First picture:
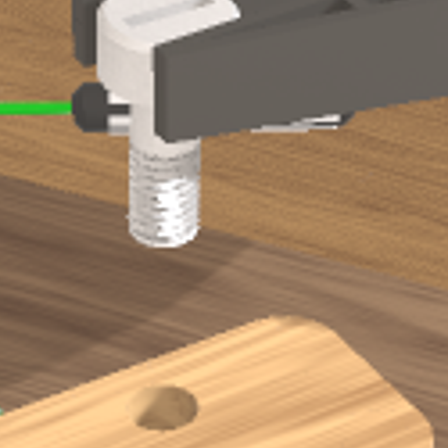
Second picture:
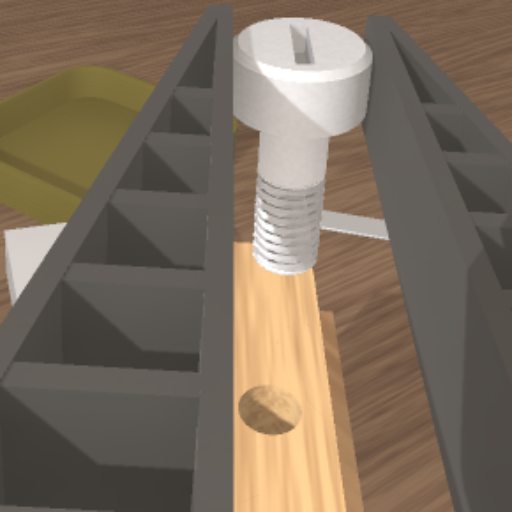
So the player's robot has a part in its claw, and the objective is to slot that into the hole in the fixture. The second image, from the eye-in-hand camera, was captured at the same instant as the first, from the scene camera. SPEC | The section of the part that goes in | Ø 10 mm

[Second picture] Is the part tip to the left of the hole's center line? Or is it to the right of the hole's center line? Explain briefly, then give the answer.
Bottom at (285, 255), hole at (269, 409)
Gap along the axis ≈ 31.6 mm
Pushed straight in, it lands at (265, 408)
Its miss has a component of 3.9 px to the left
Scale that way ≈ 6.05 px/mm
Offset = 3.9 / 6.05 = 0.6 mm
Answer: Left
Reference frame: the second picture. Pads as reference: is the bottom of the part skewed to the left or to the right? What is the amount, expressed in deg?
2° right
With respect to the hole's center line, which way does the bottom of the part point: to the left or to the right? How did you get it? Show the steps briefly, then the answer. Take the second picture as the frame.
Bottom at (285, 255)
30 mm back along its center line: (298, 78)
If it were straight, that would be at (307, 77)
The difference has a component of 8.1 px to the left
At about 7.4 px/mm, that's 8.1 / 7.4 = 1.1 mm
Its rear end leans asin(1.1 / 30) = 2° that way, so its bottom points to the right
Answer: Right
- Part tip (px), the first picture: (163, 228)
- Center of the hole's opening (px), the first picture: (162, 407)
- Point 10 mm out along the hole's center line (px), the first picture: (161, 351)
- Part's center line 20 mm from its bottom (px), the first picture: (166, 107)
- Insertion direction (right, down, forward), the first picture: [-0.01, 0.89, 0.46]
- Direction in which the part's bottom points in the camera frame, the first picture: [-0.03, 0.87, 0.49]
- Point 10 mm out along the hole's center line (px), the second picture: (275, 364)
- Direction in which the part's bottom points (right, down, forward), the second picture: [-0.03, 0.89, 0.45]
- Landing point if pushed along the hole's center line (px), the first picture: (164, 410)
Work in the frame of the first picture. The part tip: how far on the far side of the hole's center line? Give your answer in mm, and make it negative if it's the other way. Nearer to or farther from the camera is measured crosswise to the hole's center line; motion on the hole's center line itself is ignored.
-0.6
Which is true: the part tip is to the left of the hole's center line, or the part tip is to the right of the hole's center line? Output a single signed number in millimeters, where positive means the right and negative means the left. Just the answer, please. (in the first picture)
0.3
